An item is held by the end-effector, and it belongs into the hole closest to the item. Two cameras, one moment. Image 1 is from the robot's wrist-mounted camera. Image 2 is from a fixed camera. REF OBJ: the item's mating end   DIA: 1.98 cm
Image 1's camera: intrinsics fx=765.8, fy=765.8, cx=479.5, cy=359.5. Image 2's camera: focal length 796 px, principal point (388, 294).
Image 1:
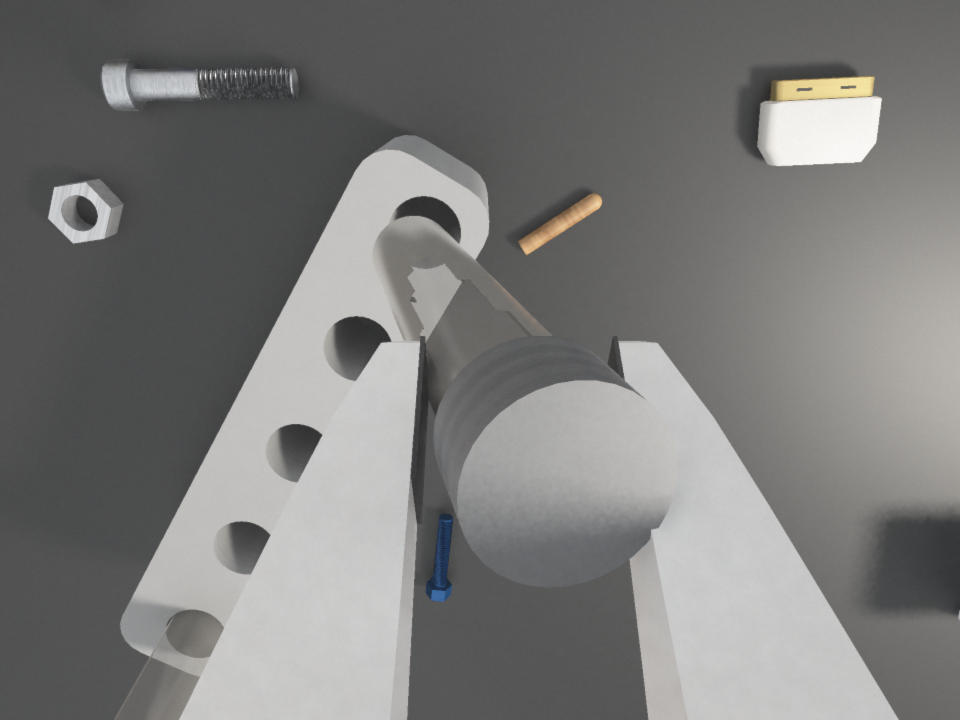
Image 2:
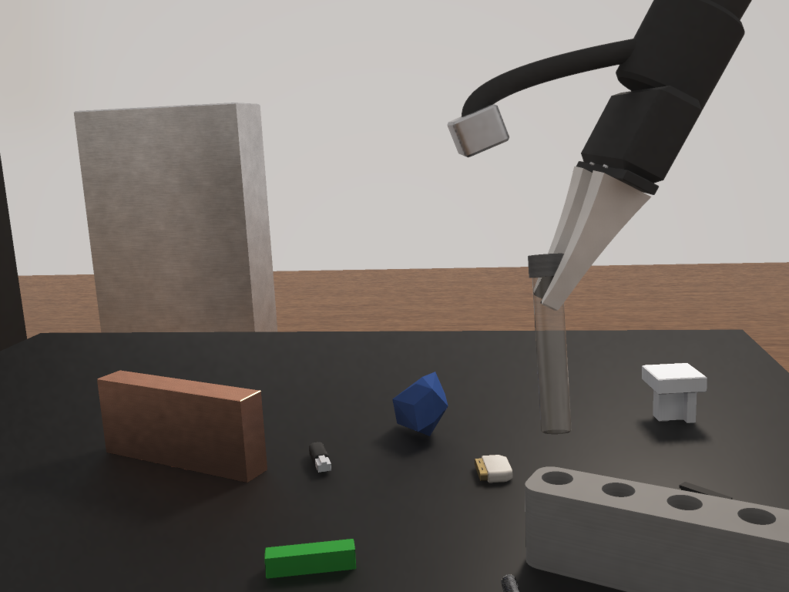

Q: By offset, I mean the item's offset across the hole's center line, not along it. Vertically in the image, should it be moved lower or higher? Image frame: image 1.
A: Lower

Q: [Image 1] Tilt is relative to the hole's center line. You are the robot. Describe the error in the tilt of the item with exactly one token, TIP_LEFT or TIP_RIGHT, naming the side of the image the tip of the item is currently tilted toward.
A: TIP_LEFT

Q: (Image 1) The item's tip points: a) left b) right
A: a

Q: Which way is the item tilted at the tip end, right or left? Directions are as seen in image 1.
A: Left
